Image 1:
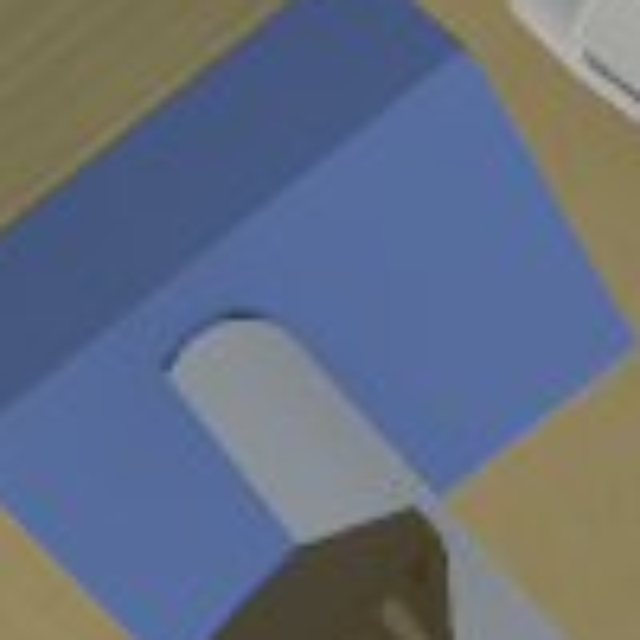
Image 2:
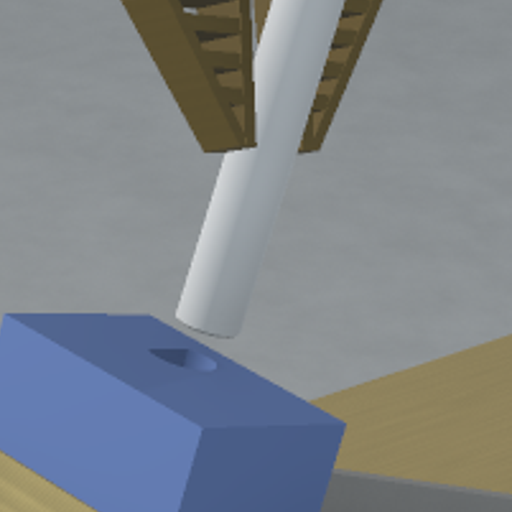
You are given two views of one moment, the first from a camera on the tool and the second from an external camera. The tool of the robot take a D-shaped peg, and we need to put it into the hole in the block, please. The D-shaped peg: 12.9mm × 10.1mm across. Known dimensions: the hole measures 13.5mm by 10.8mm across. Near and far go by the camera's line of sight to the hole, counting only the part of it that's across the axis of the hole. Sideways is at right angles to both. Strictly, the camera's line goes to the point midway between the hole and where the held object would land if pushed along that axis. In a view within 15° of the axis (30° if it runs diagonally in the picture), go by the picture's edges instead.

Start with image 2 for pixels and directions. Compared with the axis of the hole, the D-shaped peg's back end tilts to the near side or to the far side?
near side

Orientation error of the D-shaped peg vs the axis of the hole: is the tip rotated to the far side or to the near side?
far side

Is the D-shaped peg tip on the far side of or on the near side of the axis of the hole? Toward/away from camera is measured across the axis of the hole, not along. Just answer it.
far side

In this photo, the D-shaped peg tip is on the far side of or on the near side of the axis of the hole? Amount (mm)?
far side, 3 mm

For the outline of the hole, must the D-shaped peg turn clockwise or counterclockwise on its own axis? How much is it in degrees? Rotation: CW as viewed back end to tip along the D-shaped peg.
0.0°

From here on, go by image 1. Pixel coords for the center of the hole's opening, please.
(229, 379)

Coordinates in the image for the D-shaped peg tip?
(230, 384)

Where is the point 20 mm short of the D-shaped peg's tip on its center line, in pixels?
(331, 506)

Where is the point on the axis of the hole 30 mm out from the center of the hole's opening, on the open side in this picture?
(367, 566)

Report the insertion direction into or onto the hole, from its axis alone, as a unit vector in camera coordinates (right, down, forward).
[-0.39, -0.56, 0.73]

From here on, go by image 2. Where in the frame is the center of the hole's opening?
(182, 357)

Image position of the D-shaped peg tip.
(206, 325)

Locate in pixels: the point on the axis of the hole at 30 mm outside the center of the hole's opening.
(225, 207)

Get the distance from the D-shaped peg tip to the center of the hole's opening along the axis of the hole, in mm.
6 mm

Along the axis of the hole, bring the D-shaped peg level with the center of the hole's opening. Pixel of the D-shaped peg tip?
(197, 356)

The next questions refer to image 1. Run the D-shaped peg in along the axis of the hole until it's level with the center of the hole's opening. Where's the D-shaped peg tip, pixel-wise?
(204, 349)
